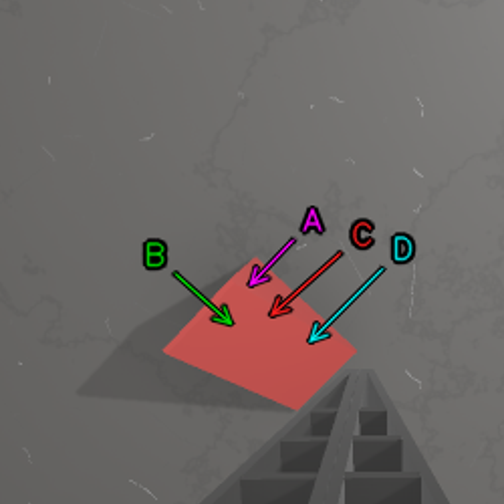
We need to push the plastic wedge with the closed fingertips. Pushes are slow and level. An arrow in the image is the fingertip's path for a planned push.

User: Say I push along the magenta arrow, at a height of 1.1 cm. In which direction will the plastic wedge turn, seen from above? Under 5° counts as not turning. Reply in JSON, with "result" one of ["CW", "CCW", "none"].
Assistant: {"result": "CCW"}
